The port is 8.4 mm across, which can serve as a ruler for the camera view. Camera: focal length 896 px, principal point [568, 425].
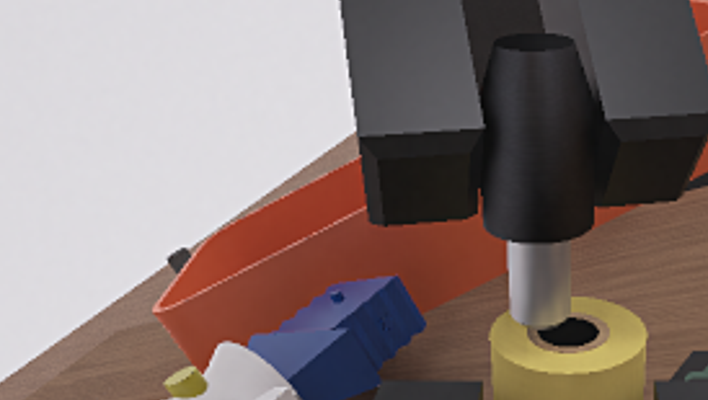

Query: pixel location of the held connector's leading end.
[540, 319]
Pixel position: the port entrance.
[568, 332]
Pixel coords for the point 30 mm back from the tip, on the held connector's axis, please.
[535, 90]
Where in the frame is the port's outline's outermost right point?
[599, 331]
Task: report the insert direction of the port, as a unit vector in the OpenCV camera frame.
[0.00, 0.82, 0.58]
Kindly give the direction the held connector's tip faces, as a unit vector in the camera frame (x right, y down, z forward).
[0.00, 0.82, 0.58]
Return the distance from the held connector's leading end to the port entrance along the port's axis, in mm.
1.7 mm
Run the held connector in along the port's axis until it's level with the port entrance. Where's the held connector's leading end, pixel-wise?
[541, 330]
